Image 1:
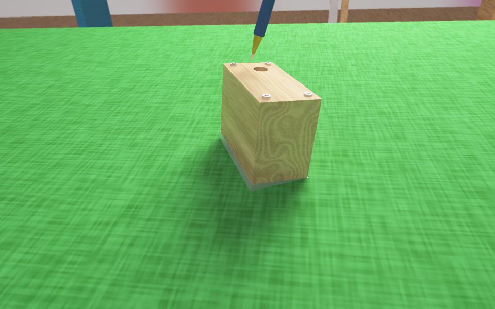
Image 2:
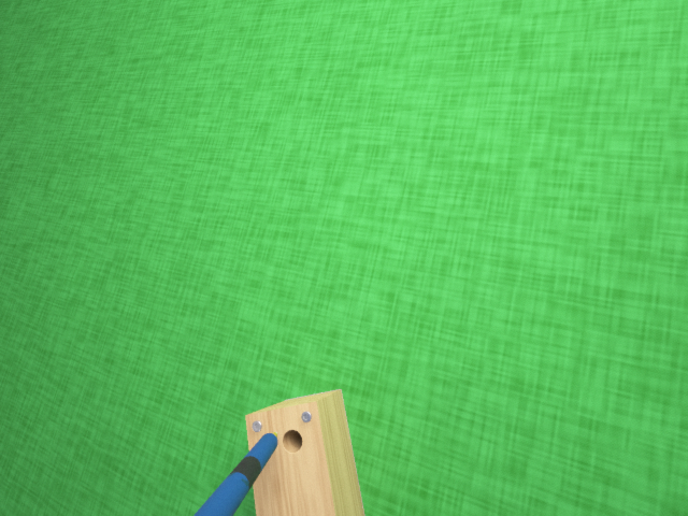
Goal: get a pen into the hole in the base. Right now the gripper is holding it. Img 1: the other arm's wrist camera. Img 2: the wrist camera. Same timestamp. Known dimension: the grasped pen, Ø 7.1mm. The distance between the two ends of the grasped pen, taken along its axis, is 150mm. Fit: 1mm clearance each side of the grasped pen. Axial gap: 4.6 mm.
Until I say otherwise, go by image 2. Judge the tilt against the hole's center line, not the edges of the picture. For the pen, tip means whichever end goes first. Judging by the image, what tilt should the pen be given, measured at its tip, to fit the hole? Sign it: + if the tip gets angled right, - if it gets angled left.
12°

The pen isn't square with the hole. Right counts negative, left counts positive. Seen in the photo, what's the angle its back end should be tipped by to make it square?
12°

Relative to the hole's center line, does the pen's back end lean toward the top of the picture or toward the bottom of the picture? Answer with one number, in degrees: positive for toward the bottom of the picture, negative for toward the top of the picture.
+1

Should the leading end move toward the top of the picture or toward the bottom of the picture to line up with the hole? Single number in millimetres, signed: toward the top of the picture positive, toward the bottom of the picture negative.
-4.2

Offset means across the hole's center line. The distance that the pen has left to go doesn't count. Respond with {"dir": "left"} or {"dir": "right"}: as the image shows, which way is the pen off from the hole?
{"dir": "left"}

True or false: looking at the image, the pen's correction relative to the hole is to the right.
True

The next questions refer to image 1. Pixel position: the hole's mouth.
(260, 69)

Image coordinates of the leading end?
(251, 59)

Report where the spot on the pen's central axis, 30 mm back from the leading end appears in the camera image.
(265, 11)

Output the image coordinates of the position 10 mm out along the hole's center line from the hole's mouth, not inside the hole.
(261, 53)

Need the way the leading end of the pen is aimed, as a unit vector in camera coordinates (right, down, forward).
[-0.28, 0.83, 0.48]

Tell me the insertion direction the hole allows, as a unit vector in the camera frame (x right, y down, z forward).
[-0.07, 0.86, 0.50]

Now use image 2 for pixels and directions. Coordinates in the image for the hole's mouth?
(292, 441)

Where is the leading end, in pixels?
(276, 432)

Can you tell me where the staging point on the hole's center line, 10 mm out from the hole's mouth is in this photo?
(283, 447)

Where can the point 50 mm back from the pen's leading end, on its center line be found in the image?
(244, 475)

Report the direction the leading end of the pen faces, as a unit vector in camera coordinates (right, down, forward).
[0.00, 0.23, 0.97]

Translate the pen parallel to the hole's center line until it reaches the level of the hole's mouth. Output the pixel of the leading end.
(280, 430)

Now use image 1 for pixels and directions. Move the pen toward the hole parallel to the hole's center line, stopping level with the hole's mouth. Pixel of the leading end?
(250, 66)
